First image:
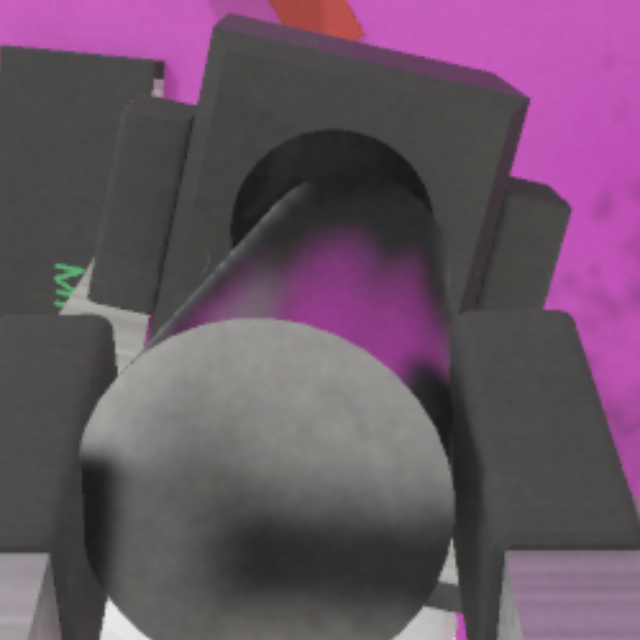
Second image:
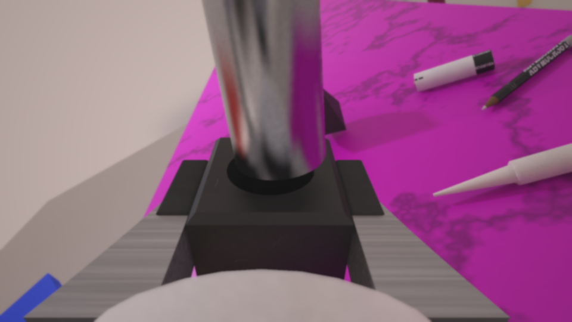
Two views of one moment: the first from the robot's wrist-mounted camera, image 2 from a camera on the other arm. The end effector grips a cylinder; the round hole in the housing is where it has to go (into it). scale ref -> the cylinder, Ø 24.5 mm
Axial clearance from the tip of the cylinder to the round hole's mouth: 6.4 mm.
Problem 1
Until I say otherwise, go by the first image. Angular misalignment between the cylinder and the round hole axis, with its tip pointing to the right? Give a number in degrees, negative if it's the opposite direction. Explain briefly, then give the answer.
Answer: Tip at (349, 273)
50 mm back along its center line: (308, 381)
If it were straight, that would be at (367, 411)
The difference has a component of 59.3 px to the left
At about 11.7 px/mm, that's 59.3 / 11.7 = 5.1 mm
Its rear end leans asin(5.1 / 50) = 6° that way, so its tip points to the right
=> 6

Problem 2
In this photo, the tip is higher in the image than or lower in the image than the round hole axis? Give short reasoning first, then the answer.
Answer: Tip at (349, 273), round hole at (332, 231)
Gap along the axis ≈ 6.4 mm
Pushed straight in, it lands at (347, 260)
Its miss has a component of 29.4 px toward the bottom of the picture
Scale that way ≈ 7.77 px/mm
Offset = 29.4 / 7.77 = 3.8 mm
=> Lower

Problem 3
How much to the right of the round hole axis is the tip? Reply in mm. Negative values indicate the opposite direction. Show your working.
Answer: Tip at (349, 273), round hole at (332, 231)
Gap along the axis ≈ 6.4 mm
Pushed straight in, it lands at (347, 260)
Its miss has a component of 15.7 px to the right
Scale that way ≈ 7.96 px/mm
Offset = 15.7 / 7.96 = 2.0 mm
=> 2.0

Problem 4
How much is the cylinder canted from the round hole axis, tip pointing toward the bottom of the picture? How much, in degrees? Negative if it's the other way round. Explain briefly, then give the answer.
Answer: Tip at (349, 273)
50 mm back along its center line: (308, 381)
If it were straight, that would be at (367, 411)
The difference has a component of 28.3 px toward the top of the picture
At about 11.07 px/mm, that's 28.3 / 11.07 = 2.6 mm
Its rear end leans asin(2.6 / 50) = 3° that way, so its tip points toward the bottom of the picture
=> 3
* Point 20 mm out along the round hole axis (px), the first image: (335, 268)
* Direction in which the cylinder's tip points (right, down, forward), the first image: [0.12, -0.22, 0.97]
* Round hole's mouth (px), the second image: (270, 167)
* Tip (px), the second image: (280, 154)
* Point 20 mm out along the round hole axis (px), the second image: (269, 103)
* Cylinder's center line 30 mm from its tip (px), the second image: (265, 38)
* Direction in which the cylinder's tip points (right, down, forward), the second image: [0.11, 0.85, 0.51]
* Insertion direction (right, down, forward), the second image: [0.00, 0.84, 0.54]
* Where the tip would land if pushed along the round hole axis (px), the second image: (280, 174)
